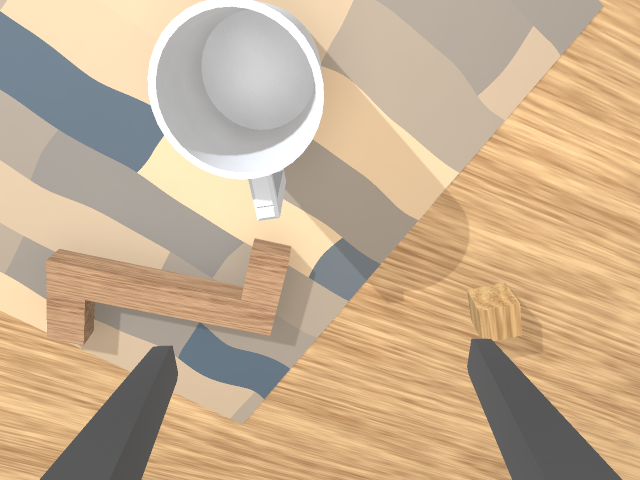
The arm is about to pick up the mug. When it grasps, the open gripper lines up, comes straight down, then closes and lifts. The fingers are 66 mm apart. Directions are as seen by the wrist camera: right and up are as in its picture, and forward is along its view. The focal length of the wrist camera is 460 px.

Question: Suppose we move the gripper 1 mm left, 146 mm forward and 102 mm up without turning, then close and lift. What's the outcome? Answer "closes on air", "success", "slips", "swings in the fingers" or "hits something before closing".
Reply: success

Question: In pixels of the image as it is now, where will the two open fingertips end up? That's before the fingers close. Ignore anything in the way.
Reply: [257, 101] and [379, 98]

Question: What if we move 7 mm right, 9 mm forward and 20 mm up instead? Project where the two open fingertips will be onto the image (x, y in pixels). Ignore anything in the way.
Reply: [217, 268] and [486, 262]

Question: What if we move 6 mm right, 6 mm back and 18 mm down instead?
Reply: [196, 451] and [508, 444]

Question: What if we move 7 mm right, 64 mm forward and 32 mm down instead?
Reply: [249, 403] and [430, 399]

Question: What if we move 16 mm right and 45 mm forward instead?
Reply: [269, 322] and [474, 317]

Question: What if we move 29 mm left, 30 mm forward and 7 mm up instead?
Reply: [109, 309] and [336, 303]

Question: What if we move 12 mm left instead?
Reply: [120, 359] and [413, 352]

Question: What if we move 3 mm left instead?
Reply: [162, 359] and [456, 352]

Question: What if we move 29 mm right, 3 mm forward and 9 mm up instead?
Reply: [303, 316] and [587, 310]
